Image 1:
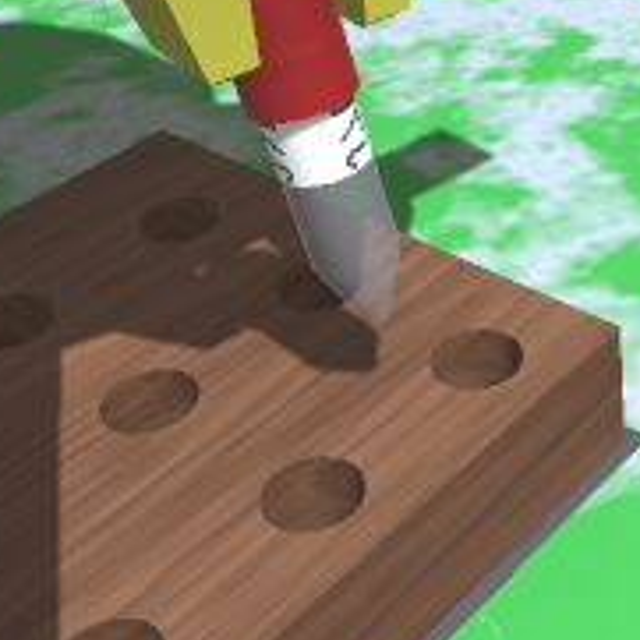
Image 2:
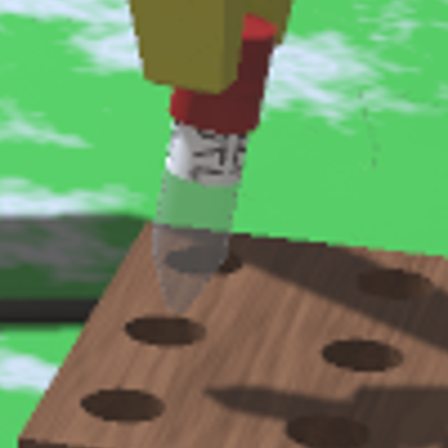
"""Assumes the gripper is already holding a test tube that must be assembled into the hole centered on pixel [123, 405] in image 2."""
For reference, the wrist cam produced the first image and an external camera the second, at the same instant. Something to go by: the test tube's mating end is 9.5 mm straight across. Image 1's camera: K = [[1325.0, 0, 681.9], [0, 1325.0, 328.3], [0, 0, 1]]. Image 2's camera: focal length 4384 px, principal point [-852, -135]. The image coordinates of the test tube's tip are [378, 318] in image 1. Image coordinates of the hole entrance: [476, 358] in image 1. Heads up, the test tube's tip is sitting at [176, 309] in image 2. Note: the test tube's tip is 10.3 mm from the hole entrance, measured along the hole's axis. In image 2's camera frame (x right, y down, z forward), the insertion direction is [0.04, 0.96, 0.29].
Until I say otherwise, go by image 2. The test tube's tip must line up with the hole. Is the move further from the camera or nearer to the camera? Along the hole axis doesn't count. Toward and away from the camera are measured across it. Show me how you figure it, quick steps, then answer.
Image 2: tip at [176, 309], hole at [123, 405]
Image 1: tip at [378, 318], hole at [476, 358]
Let g be the gap along the axis, d the offset away from image 2's camera, and s the offset to the right in image 2
s ≈ 6.4 mm
In image 2 it looks 12.8 mm out along the axis: 0.91 g + 0.4 d = 12.8
In image 1 it looks 5.8 mm out along the axis: 0.77 g - 0.53 d + 0.36 s = 5.8
Solving: g = 10.4 mm, d = 8.4 mm
So: Nearer

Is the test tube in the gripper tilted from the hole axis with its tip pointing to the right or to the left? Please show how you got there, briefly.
Tip at [176, 309]
30 mm back along its center line: [217, 96]
If it were straight, that would be at [182, 93]
The difference has a component of 34.6 px to the right
At about 8.0 px/mm, that's 34.6 / 8.0 = 4.3 mm
Its rear end leans asin(4.3 / 30) = 8° that way, so its tip points to the left
So: Left
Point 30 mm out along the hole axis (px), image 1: [446, 137]
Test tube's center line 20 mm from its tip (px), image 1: [323, 158]
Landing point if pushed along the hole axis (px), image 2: [174, 382]
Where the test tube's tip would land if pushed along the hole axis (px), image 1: [391, 388]

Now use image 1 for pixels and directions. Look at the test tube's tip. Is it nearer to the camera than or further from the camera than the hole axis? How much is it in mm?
2.8 mm nearer

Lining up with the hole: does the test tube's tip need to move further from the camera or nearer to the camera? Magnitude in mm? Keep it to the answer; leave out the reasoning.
2.8 mm further
